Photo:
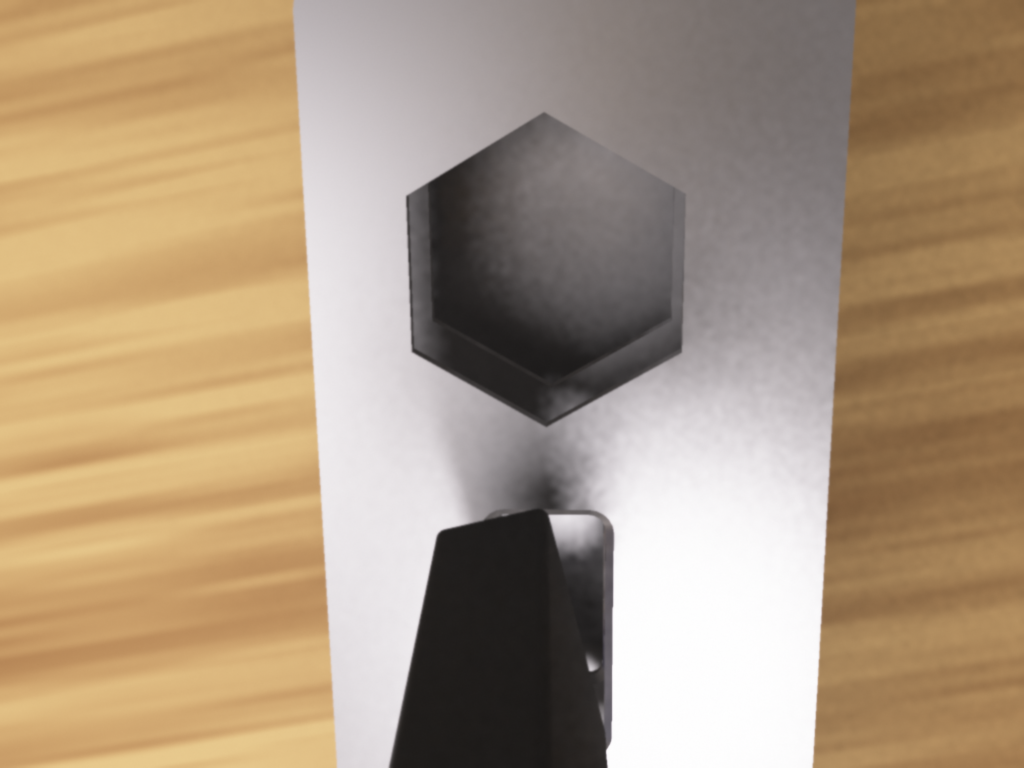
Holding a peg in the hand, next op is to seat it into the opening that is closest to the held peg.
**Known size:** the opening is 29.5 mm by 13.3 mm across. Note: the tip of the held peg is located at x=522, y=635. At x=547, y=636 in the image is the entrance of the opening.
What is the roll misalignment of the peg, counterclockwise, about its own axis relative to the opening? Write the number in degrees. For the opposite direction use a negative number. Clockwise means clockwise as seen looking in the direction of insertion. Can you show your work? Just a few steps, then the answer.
Across its tip, its midline runs from x=475, y=645 to x=571, y=625
Matched to the opening, that would run from x=473, y=635 to x=572, y=635
So it's rolled about 13° counterclockwise
=> 13
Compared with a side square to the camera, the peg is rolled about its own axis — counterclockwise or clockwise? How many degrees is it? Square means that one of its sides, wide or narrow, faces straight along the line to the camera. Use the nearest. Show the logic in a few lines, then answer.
Across its tip, its midline runs from x=475, y=645 to x=571, y=625
Square to the camera, that would run from x=473, y=633 to x=572, y=637
So it's rolled about 15° counterclockwise
=> counterclockwise, 15°
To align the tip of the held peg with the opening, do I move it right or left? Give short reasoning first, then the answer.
Tip at x=522, y=635, opening at x=547, y=636
Gap along the axis ≈ 11.5 mm
Pushed straight in, it lands at x=528, y=589
Its miss has a component of 23.7 px left
Scale that way ≈ 8.63 px/mm
Offset = 23.7 / 8.63 = 2.7 mm
=> right
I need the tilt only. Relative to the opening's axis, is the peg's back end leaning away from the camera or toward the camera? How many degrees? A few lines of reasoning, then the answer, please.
Tip at x=522, y=635
20 mm back along its center line: x=519, y=746
If it were straight, that would be at x=509, y=738
The difference has a component of 7.2 px away from the camera
At about 9.92 px/mm, that's 7.2 / 9.92 = 0.7 mm
Its back end leans asin(0.7 / 20) = 2° that way, so its tip points toward the camera
=> away, 2°
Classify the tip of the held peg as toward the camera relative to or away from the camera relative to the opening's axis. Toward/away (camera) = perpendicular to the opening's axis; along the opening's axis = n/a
toward
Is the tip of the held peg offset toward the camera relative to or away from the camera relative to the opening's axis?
toward
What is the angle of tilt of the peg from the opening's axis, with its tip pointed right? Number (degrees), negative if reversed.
-3
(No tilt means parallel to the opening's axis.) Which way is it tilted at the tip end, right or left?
left
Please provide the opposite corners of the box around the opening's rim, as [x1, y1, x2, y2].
[488, 517, 605, 750]
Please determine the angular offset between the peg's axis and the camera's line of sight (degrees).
29°
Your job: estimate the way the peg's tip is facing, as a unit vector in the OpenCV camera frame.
[0.02, -0.29, 0.96]
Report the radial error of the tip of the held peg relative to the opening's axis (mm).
6.3 mm
